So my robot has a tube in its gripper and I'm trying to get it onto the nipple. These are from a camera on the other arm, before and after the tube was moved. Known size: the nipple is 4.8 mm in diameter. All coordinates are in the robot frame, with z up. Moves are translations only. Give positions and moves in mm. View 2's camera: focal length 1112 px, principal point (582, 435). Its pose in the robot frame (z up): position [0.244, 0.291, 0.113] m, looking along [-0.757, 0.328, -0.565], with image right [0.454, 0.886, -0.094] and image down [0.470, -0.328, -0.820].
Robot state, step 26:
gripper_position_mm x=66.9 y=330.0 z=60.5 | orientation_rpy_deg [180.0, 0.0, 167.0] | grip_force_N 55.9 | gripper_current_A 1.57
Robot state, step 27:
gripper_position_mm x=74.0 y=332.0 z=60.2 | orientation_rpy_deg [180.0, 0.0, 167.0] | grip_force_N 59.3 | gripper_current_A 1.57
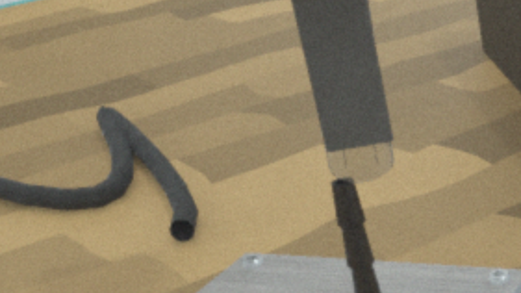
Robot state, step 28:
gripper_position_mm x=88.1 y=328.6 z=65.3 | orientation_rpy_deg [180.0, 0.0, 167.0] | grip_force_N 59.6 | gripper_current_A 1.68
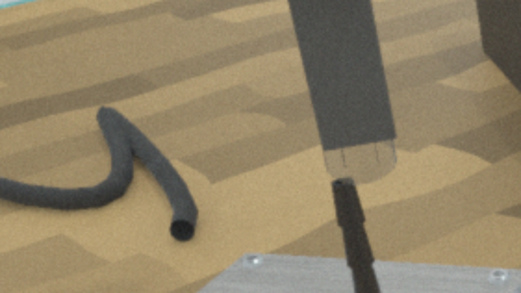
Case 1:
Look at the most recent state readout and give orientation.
[180.0, 0.0, 167.0]

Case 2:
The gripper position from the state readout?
x=88.1 y=328.6 z=65.3
